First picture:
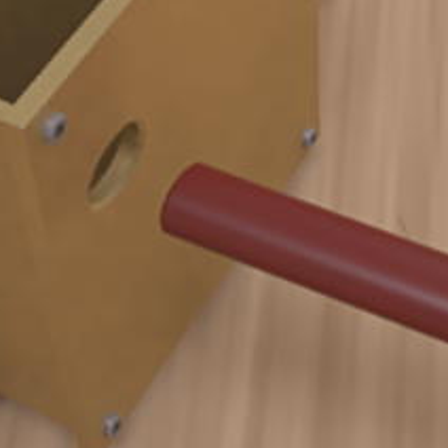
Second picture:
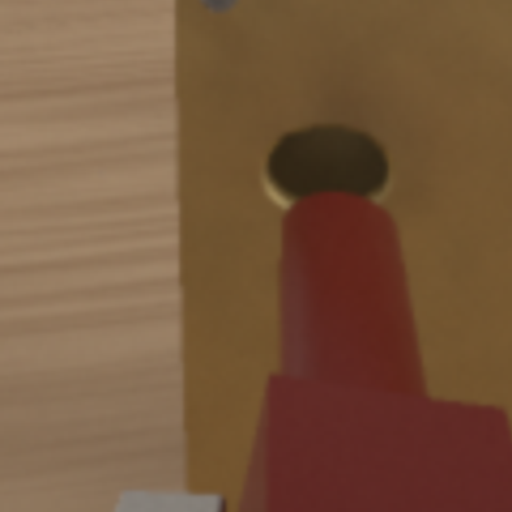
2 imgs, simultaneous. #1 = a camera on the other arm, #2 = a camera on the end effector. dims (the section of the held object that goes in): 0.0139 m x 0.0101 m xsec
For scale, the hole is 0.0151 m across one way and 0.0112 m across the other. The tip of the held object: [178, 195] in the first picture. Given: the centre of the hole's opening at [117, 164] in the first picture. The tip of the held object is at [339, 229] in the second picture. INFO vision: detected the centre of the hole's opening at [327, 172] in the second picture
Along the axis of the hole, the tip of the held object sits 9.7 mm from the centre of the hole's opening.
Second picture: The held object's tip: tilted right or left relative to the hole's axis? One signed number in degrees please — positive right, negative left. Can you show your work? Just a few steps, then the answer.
Tip at [339, 229]
50 mm back along its center line: [357, 430]
If it were straight, that would be at [325, 431]
The difference has a component of 32.1 px right
At about 11.32 px/mm, that's 32.1 / 11.32 = 2.8 mm
Its rear end leans asin(2.8 / 50) = 3° that way, so its tip points left
=> -3
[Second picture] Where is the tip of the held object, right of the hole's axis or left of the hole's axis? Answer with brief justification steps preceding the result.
Tip at [339, 229], hole at [327, 172]
Gap along the axis ≈ 9.7 mm
Pushed straight in, it lands at [341, 201]
Its miss has a component of 16.5 px right
Scale that way ≈ 8.19 px/mm
Offset = 16.5 / 8.19 = 2.0 mm
=> right
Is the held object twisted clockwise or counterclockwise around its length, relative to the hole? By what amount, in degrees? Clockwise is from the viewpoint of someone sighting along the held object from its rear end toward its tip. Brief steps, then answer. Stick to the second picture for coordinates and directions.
Across its tip, its midline runs from [288, 220] to [391, 238]
Matched to the hole, that would run from [287, 230] to [392, 229]
So it's rolled about 11° clockwise
=> 11 degrees clockwise
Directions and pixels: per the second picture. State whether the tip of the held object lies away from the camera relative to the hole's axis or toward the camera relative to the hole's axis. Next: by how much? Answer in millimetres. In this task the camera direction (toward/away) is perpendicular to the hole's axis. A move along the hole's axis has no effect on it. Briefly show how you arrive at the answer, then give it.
The second picture: tip at [339, 229], hole at [327, 172]
The first picture: tip at [178, 195], hole at [117, 164]
Let g be the gap along the axis, d the offset away from the second picture's camera, and s the offset to the right in the second picture
s ≈ 2.0 mm
In the second picture it looks 6.8 mm out along the axis: 0.34 g + 0.94 d - 0.01 s = 6.8
In the first picture it looks 10.6 mm out along the axis: 0.92 g + 0.32 d + 0.24 s = 10.6
Solving: g = 9.7 mm, d = 3.7 mm
=> 3.7 mm away
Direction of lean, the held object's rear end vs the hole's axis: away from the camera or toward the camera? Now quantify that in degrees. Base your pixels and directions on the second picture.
0 degrees
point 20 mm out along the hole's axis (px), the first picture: [229, 214]
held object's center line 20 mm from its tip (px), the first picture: [296, 240]
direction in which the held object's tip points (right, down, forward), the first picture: [-0.88, -0.30, 0.36]
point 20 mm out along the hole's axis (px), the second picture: [321, 231]
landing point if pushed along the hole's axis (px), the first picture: [125, 172]
